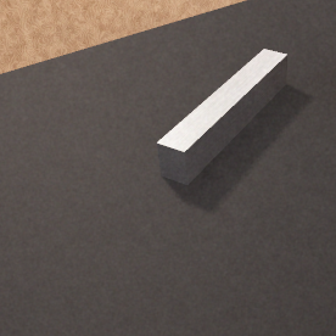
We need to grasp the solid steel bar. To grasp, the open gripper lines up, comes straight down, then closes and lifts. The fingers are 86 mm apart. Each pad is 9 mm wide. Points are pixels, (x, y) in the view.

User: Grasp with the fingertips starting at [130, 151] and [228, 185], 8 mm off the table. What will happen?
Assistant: It swings in the fingers, since they grip too far from its center of mass.
